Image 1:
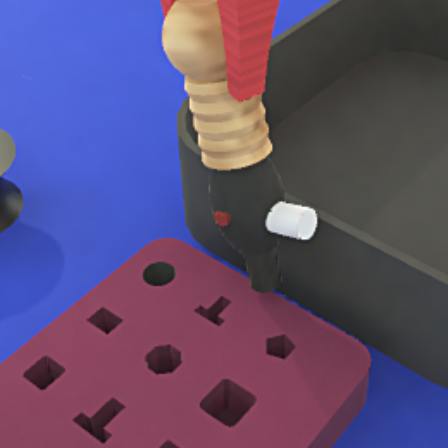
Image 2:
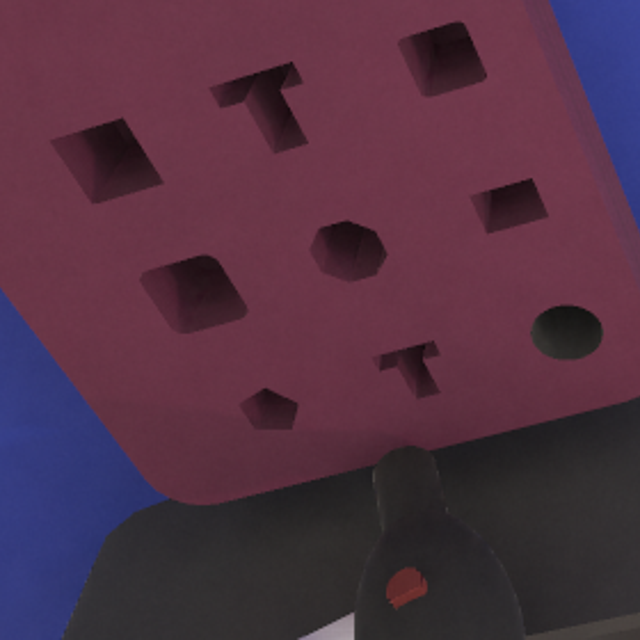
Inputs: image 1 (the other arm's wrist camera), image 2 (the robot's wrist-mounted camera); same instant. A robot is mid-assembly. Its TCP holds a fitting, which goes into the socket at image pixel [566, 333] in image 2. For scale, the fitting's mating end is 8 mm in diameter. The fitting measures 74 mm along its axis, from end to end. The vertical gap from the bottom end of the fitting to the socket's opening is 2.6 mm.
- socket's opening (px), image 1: (159, 273)
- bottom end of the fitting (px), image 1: (266, 283)
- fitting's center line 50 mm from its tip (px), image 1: (225, 101)
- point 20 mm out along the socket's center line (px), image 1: (151, 217)
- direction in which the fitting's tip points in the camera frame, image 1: [0.19, 0.87, 0.46]
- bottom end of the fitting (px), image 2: (404, 469)
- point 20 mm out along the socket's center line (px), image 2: (564, 463)
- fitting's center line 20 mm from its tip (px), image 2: (432, 600)
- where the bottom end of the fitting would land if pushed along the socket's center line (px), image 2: (406, 452)
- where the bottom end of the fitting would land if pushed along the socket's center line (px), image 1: (266, 290)

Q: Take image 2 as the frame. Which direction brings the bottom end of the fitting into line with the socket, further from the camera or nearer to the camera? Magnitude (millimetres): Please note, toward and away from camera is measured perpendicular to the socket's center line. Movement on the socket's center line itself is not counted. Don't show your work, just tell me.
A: nearer, 22.1 mm

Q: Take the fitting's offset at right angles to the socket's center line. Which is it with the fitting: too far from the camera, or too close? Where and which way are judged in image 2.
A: Too far from the camera, 22.1 mm.

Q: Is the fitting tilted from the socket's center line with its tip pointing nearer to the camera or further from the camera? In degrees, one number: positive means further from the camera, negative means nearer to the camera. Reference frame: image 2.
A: 3.5

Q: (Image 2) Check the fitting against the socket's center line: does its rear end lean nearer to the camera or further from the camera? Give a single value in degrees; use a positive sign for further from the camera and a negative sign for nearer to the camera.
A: -3.5
